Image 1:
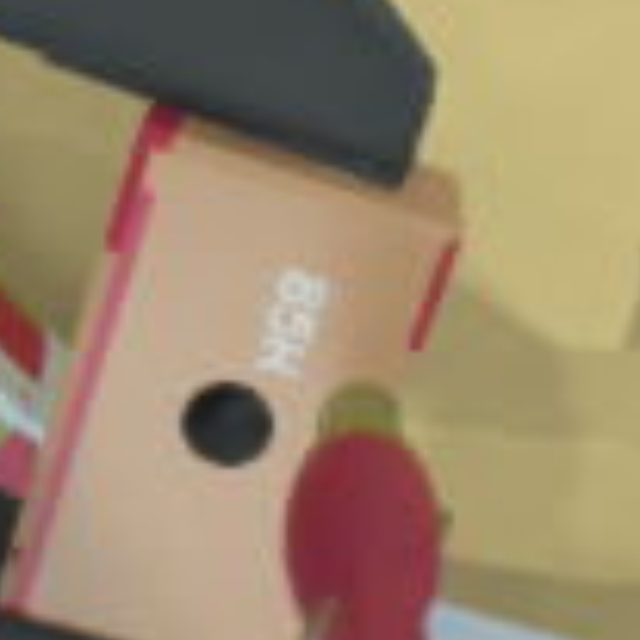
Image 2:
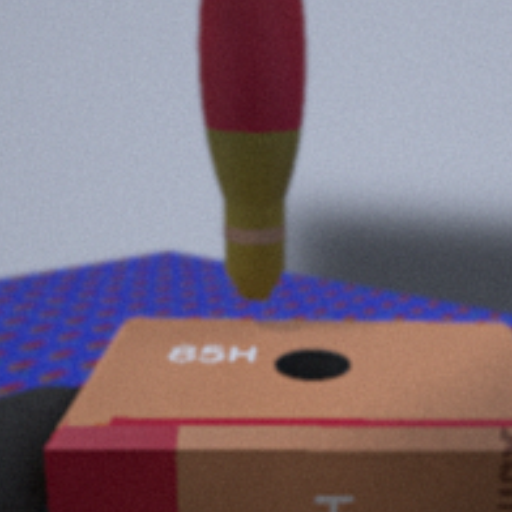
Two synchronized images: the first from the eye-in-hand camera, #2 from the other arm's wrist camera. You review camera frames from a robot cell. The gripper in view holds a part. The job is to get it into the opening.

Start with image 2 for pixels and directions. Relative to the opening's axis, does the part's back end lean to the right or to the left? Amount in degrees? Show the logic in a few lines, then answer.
Tip at (255, 296)
20 mm back along its center line: (253, 88)
If it were straight, that would be at (255, 89)
The difference has a component of 2.5 px to the left
At about 11.14 px/mm, that's 2.5 / 11.14 = 0.2 mm
Its back end leans asin(0.2 / 20) = 1° that way, so its tip points to the right
Answer: Left, 1°

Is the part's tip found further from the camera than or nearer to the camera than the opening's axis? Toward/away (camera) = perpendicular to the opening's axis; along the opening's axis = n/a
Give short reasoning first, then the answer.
Image 2: tip at (255, 296), opening at (312, 364)
Image 1: tip at (359, 406), opening at (227, 424)
Let g be the gap along the axis, d the offset away from image 2's camera, and s the offset to the right in image 2
s ≈ -5.3 mm
In image 2 it looks 6.5 mm out along the axis: 0.91 g + 0.42 d + 0.02 s = 6.5
In image 1 it looks 8.9 mm across the axis (right is positive): 1.0 d - 0.05 s = 8.9
Solving: g = 3.3 mm, d = 8.6 mm
Answer: Further
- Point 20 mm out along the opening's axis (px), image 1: (202, 535)
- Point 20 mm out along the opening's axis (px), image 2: (317, 141)
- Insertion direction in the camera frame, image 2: [-0.04, 0.96, 0.27]
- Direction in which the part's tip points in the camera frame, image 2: [-0.03, 0.97, 0.25]
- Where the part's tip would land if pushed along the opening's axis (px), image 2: (255, 327)
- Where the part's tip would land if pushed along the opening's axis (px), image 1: (360, 391)
